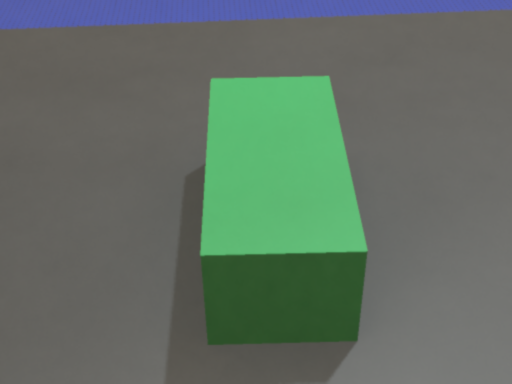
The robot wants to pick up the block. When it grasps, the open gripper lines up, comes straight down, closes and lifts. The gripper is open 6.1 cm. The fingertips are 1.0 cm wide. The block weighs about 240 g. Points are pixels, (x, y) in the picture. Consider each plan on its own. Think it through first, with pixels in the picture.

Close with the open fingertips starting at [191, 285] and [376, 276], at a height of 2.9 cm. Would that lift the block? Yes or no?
Way in: clear.
The fingers overlap it by 1.4 cm from their tips.
Width at the pads: 5.2 cm
Once gripped, the pads press on it head-on.
Weight: about 240 g
Center of mass: [275, 194], 5.7 cm horizontally from the middle of where it's gripped
The pads can hold that.
Answer: Yes

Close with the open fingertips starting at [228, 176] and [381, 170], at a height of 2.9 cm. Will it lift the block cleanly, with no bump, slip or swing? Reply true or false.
Way in: a finger hits the block at [223, 154].
Answer: false

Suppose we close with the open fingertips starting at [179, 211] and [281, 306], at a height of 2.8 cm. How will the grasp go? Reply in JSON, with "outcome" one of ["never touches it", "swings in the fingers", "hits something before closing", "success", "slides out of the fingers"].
Way in: clear.
The fingers overlap it by 1.4 cm from their tips.
They meet a corner or a slope.
That's too steep for friction to hold.
Answer: {"outcome": "slides out of the fingers"}

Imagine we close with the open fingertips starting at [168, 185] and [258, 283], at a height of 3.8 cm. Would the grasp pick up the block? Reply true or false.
Way in: clear.
The fingers overlap it by 0.5 cm from their tips.
They meet a corner or a slope.
That's too steep for friction to hold.
Answer: false

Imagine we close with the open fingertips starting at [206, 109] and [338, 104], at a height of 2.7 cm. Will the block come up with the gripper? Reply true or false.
Way in: clear.
The fingers overlap it by 1.5 cm from their tips.
Width at the pads: 5.2 cm
Once gripped, the pads press on it head-on.
Weight: about 240 g
Center of mass: [275, 194], 5.8 cm horizontally from the middle of where it's gripped
The pads can hold that.
Answer: true

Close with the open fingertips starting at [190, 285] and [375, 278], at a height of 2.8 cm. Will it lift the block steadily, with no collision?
Way in: clear.
The fingers overlap it by 1.4 cm from their tips.
Width at the pads: 5.2 cm
Once gripped, the pads press on it head-on.
Weight: about 240 g
Center of mass: [275, 194], 5.7 cm horizontally from the middle of where it's gripped
The pads can hold that.
Answer: Yes.
